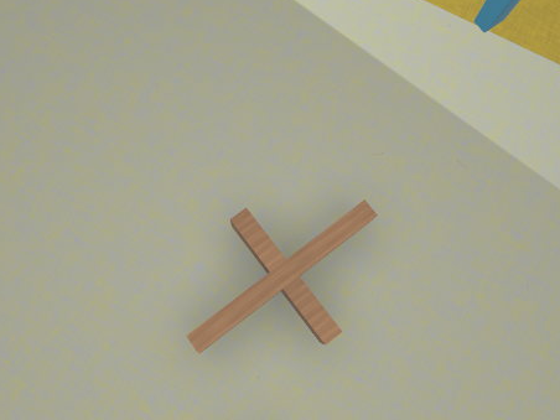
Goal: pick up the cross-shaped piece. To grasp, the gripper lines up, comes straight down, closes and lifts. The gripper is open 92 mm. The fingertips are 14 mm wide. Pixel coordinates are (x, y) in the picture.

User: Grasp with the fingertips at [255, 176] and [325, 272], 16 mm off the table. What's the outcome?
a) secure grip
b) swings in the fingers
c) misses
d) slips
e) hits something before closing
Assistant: a
